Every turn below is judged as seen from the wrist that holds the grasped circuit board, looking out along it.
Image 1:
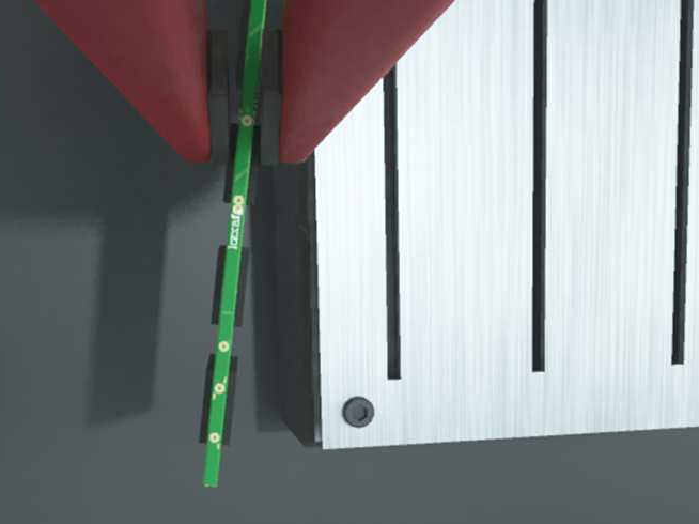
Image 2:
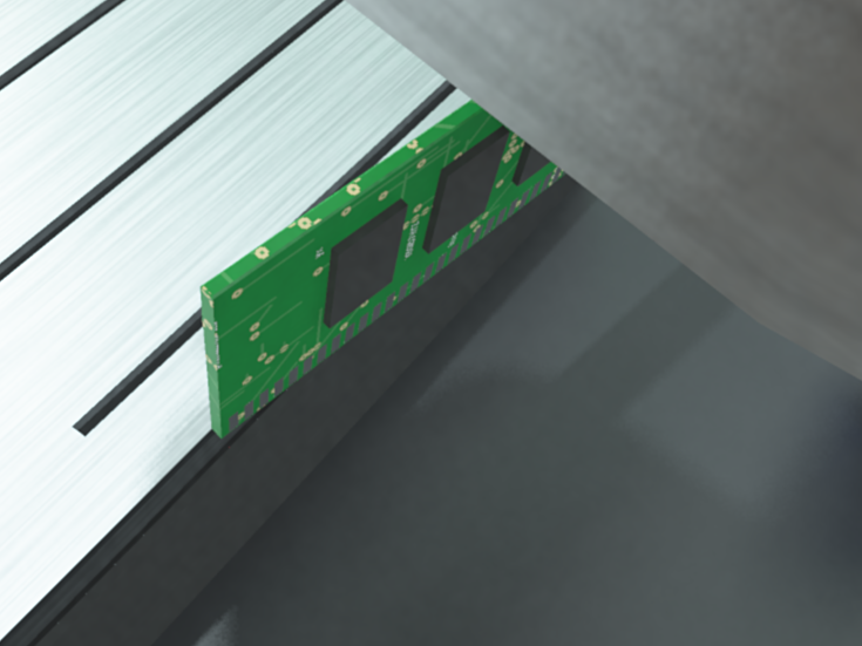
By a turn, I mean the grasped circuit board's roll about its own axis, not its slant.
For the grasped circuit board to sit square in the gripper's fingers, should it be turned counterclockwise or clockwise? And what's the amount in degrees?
counterclockwise, 6 degrees
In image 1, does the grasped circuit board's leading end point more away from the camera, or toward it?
away
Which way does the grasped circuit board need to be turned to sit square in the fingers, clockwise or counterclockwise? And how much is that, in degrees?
counterclockwise, 6 degrees
